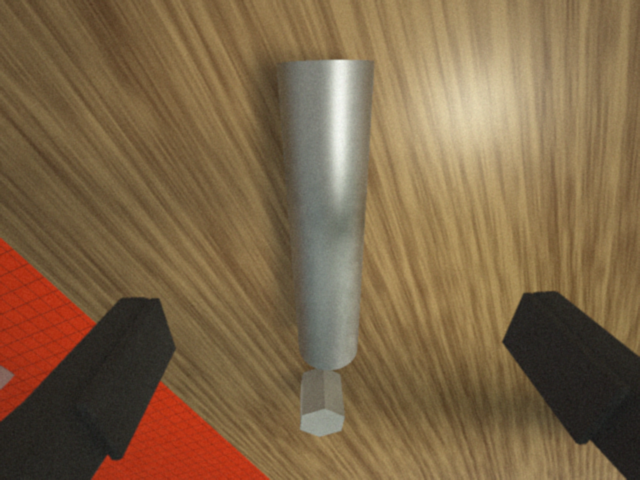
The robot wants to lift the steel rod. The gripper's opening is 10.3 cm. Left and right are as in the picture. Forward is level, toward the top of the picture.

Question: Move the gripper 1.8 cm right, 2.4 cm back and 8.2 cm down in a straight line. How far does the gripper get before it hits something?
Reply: All the way
